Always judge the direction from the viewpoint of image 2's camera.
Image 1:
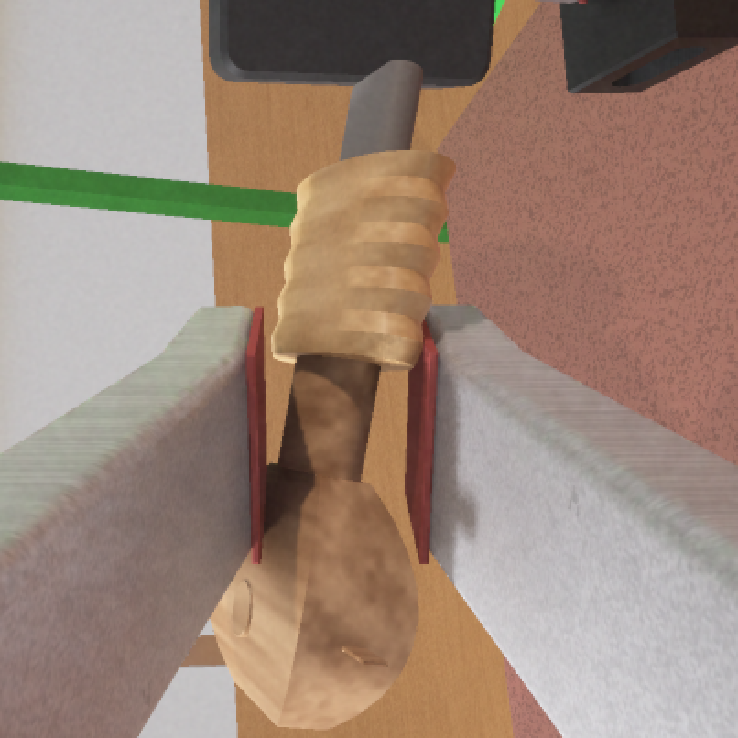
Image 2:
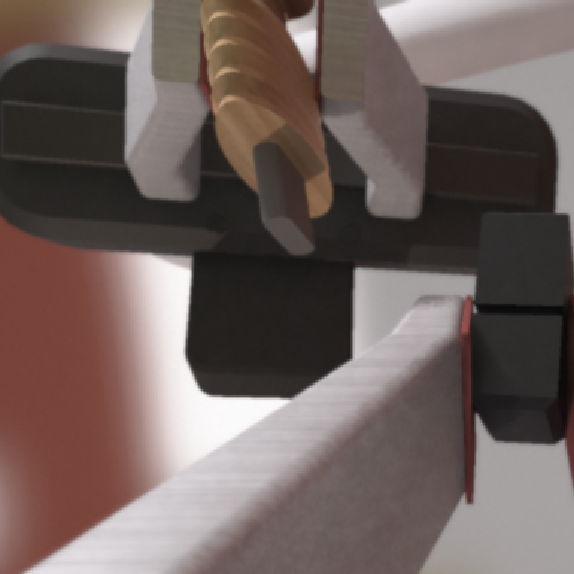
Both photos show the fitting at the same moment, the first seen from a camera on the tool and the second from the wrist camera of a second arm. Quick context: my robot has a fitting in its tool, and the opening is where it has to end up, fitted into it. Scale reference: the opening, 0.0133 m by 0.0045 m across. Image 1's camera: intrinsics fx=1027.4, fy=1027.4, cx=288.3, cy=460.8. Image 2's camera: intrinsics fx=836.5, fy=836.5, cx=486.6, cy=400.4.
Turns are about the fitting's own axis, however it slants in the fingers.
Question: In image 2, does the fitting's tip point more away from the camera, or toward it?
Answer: Toward
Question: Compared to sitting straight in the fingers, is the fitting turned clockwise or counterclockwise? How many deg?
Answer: 20° counterclockwise
